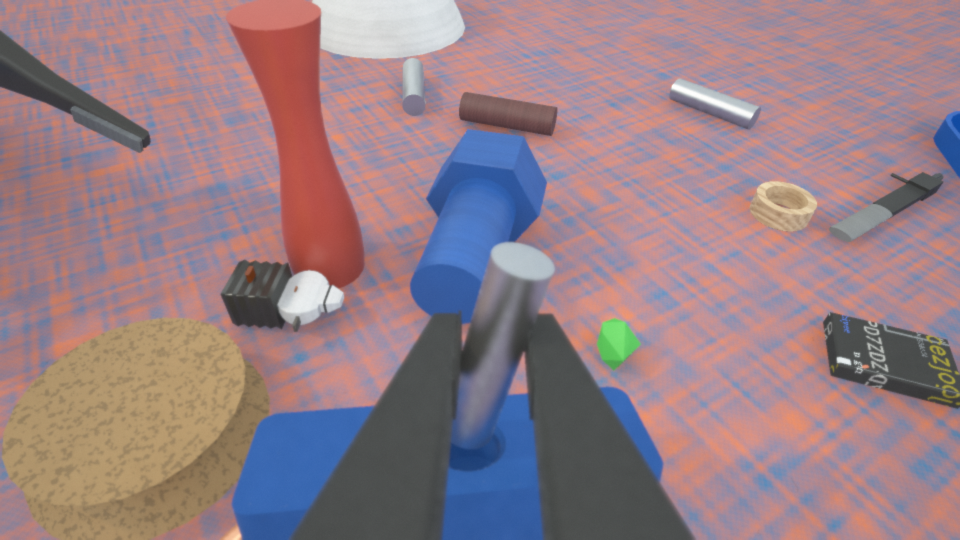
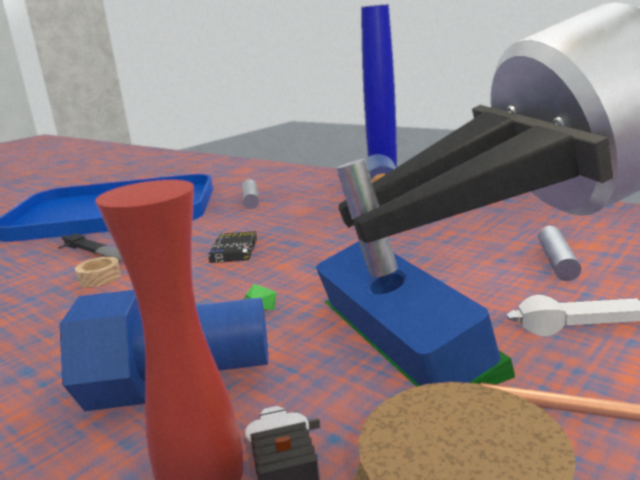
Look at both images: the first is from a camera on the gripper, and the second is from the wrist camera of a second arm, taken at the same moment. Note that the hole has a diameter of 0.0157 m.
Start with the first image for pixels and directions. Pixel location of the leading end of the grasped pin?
(467, 427)

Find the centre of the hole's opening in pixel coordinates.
(469, 442)

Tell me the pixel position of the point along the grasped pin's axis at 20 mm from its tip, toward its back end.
(486, 368)

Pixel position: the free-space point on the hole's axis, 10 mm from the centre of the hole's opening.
(468, 411)

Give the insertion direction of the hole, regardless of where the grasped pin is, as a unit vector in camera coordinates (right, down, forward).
[0.01, 0.89, 0.45]

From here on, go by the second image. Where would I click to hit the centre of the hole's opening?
(385, 281)

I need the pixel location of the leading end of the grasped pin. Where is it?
(383, 271)

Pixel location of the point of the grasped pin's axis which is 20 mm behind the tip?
(370, 228)

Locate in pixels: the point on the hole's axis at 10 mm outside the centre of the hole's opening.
(379, 263)

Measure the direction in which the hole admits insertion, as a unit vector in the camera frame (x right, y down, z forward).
[0.33, 0.84, 0.43]

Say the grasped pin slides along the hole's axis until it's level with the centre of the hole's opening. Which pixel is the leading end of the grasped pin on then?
(387, 281)

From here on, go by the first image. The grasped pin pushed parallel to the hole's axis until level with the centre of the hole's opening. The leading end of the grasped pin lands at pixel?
(467, 444)

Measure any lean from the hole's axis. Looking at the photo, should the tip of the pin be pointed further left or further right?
It should be pointed further right.

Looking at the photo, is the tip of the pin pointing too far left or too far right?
It's pointing too far left.

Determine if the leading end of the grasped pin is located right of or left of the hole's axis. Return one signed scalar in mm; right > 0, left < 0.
-0.4

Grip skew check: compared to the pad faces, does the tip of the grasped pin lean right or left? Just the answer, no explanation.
left

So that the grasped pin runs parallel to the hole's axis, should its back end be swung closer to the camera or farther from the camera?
farther
